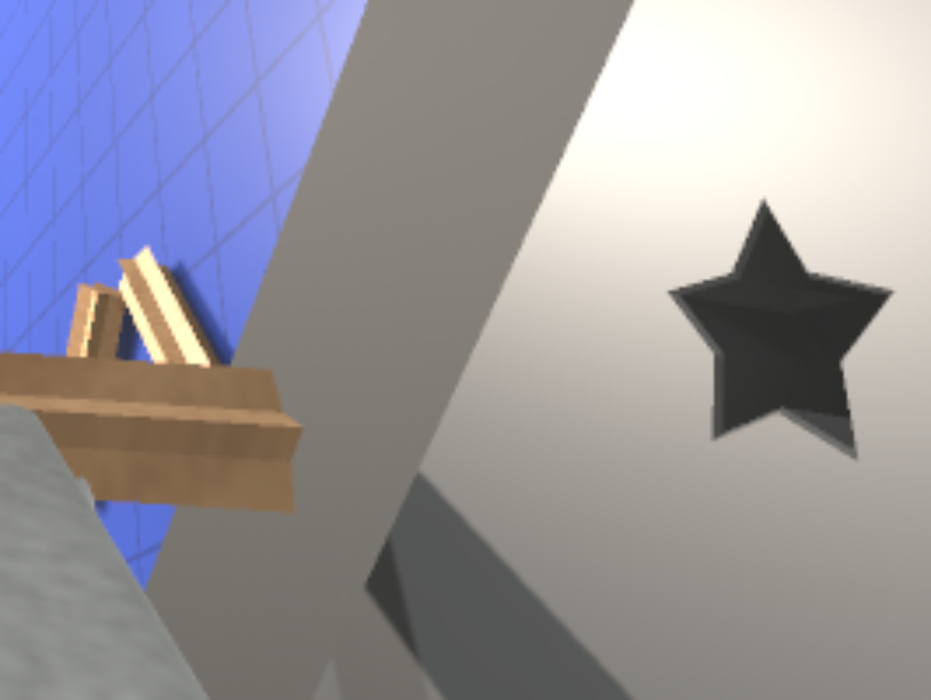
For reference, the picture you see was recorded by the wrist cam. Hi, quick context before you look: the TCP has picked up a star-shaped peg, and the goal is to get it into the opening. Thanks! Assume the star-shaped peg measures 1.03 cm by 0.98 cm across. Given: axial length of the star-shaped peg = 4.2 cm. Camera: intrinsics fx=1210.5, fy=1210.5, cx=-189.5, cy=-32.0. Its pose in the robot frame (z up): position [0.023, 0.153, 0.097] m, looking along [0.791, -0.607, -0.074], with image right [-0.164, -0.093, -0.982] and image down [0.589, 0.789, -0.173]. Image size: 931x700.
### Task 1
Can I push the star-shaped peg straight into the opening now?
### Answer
No. Tilt the star-shaped peg's tail end 4.8 degrees up in the image and 3.6 degrees closer to the camera, pivoting on its tip. Shift the star-shaped peg 0.010 m up in the image and 0.040 m closer to the camera. Then guide it straight in.
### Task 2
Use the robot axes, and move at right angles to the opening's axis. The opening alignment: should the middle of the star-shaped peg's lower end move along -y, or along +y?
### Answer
+y
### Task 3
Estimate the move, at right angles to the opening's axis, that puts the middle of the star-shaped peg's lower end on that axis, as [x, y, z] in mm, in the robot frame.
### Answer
[-40.8, 5.4, 0.0]
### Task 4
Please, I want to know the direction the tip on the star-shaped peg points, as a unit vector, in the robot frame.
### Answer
[-0.09, -0.05, -0.99]
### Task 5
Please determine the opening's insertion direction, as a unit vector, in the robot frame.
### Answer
[0.00, 0.00, -1.00]
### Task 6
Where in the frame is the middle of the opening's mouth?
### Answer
[772, 334]
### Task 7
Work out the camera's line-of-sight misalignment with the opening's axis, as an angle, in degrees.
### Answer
46.3 degrees
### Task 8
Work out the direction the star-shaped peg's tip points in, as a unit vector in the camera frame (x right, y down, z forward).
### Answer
[1.00, 0.08, 0.04]
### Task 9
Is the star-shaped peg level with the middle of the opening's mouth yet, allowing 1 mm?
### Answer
No
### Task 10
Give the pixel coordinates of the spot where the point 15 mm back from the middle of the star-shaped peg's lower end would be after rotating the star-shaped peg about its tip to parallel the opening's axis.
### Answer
[85, 415]
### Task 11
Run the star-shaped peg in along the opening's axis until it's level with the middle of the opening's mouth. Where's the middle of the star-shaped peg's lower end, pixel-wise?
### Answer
[324, 451]
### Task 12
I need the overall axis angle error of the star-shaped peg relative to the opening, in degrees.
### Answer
6.0 degrees
